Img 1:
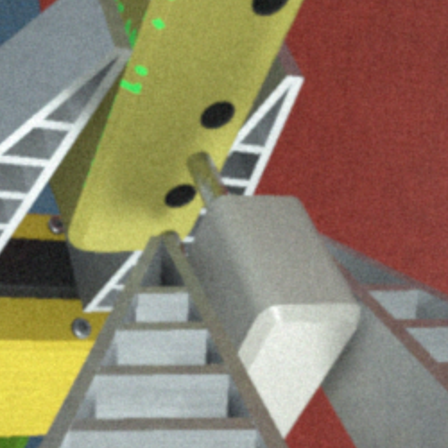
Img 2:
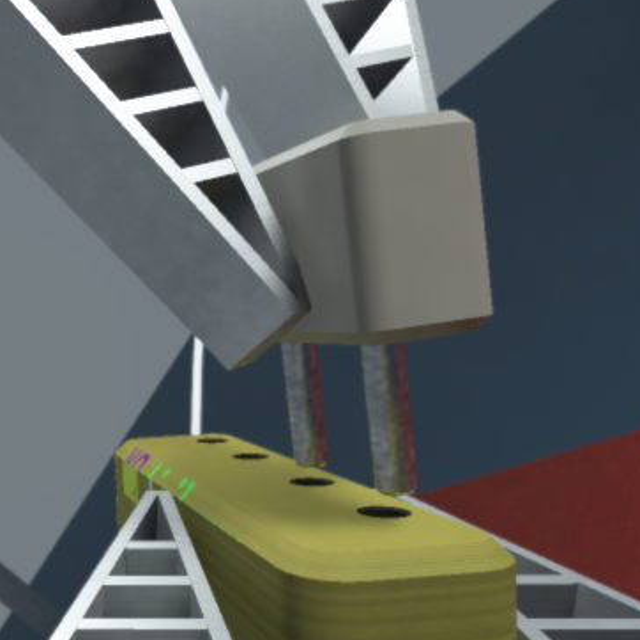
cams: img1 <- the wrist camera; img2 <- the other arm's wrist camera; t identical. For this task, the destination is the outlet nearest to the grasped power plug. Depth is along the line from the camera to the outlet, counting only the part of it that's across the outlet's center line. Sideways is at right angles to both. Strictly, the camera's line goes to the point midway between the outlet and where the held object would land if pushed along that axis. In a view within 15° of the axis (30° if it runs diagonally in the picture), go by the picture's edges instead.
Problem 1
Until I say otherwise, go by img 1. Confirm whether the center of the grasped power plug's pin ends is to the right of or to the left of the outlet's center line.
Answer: Left
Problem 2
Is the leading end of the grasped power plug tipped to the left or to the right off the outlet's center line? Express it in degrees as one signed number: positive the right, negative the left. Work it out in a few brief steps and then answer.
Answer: Leading end at [181, 199]
30 mm back along its center line: [241, 342]
If it were straight, that would be at [256, 342]
The difference has a component of 12.9 px to the left
At about 6.83 px/mm, that's 12.9 / 6.83 = 1.9 mm
Its back end leans asin(1.9 / 30) = 4° that way, so its leading end points to the right
Answer: +4
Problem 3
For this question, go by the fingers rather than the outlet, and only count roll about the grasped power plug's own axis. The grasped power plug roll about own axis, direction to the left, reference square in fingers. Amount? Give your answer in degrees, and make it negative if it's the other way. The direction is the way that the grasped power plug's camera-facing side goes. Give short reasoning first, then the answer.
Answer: Across its leading end, its midline runs from [170, 198] to [192, 199]
Square in the fingers, that would run from [170, 200] to [193, 197]
So it's rolled about 10° to the right
Answer: -10
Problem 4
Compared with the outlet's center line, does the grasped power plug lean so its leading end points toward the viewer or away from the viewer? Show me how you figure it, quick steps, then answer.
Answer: If it were straight, the grasped power plug would be seen about 52° from end-on
It's seen about 49° from end-on
Its back end leans 52 - 49 = 3° toward the viewer, so its leading end points away from the viewer
Answer: Away
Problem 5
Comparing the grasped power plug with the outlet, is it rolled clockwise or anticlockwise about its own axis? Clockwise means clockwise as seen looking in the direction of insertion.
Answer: Anticlockwise
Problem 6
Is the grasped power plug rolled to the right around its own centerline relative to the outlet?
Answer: No
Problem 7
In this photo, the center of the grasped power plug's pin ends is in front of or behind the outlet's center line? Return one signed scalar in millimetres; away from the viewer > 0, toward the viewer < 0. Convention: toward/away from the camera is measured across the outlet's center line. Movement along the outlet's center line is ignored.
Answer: +3.4
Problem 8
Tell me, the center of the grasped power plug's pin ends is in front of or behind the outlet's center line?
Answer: Behind
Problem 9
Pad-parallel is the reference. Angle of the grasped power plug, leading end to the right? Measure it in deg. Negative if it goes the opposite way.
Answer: -7
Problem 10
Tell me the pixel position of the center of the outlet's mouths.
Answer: [198, 157]
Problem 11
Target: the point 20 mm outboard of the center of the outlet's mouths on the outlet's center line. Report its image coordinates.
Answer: [247, 242]
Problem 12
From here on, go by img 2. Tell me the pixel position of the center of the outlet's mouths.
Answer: [344, 495]
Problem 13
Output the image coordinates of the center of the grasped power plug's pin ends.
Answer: [350, 477]
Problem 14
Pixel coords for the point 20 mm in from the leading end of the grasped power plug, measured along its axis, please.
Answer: [333, 318]
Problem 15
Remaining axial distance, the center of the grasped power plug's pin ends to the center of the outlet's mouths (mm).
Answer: 3.8 mm
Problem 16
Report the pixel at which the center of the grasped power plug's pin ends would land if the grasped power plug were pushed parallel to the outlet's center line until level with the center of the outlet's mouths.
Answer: [351, 507]
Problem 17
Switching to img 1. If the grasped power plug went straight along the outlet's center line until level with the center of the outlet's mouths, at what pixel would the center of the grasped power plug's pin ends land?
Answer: [173, 183]
